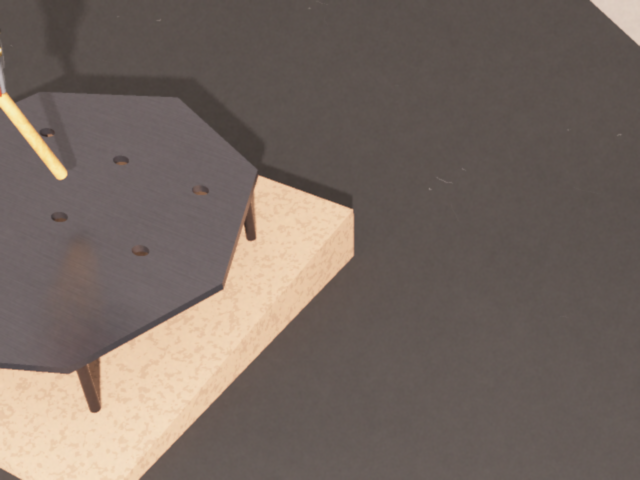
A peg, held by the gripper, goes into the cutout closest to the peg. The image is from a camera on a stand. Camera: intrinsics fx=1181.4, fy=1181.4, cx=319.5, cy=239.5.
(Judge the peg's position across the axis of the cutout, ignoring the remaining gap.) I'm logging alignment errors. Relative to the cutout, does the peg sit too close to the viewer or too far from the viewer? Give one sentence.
It sits too far from the viewer.
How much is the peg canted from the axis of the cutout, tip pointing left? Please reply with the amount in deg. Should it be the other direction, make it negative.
-18
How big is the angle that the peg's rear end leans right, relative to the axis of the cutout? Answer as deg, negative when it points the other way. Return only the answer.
-18
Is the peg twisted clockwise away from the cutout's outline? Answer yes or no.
Yes
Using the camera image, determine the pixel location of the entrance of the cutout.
(59,217)
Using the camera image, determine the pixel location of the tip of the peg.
(61,174)
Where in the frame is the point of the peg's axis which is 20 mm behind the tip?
(36,141)
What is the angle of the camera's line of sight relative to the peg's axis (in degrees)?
58°
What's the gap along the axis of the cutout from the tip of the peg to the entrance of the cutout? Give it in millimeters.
19 mm
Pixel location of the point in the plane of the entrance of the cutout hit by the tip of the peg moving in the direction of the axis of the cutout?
(71,207)
